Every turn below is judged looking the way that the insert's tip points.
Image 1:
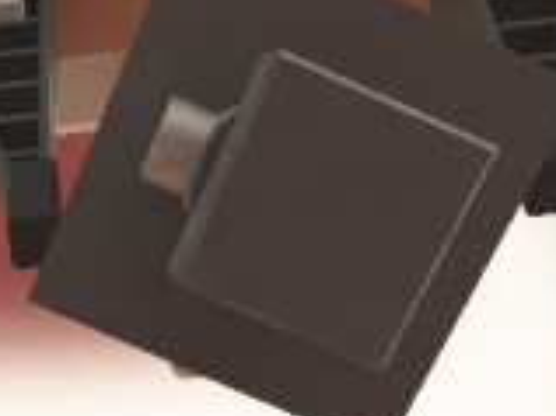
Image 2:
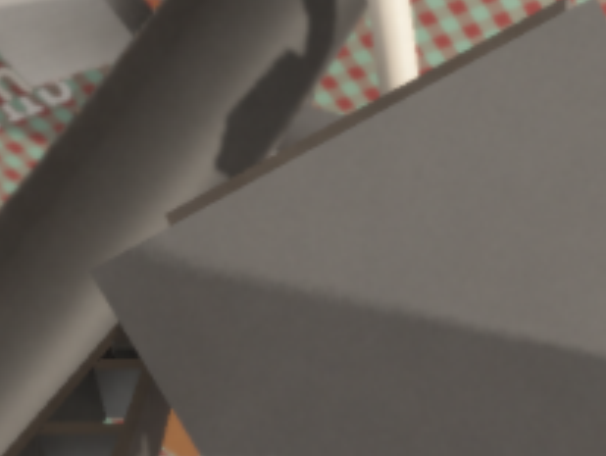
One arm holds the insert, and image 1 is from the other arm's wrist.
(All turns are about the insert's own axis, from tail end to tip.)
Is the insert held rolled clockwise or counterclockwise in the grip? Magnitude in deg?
28.3° counterclockwise
